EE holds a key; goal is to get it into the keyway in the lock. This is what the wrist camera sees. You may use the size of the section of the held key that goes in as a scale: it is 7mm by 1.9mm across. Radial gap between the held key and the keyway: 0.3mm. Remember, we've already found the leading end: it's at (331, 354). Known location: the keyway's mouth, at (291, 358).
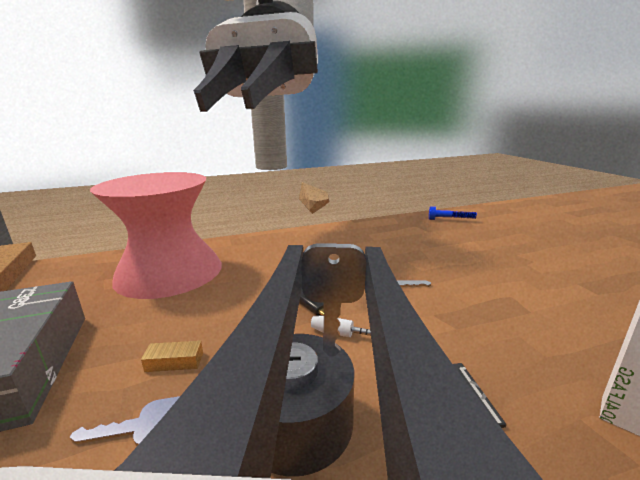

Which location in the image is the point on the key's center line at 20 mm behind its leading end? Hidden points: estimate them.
(332, 314)
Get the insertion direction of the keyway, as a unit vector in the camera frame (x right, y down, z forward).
[0.02, 0.92, 0.38]
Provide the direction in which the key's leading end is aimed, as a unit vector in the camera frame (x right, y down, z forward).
[0.00, 0.91, 0.41]
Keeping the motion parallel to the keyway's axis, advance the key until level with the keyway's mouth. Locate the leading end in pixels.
(331, 357)
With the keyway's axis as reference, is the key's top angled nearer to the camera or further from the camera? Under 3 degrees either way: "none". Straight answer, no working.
none
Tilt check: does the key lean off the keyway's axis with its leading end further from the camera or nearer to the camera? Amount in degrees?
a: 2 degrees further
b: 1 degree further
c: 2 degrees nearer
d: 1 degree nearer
a
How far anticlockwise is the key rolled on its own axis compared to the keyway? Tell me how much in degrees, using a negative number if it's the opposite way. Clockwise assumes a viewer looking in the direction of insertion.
-3
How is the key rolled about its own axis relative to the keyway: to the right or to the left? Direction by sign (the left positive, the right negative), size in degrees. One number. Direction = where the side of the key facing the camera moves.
3
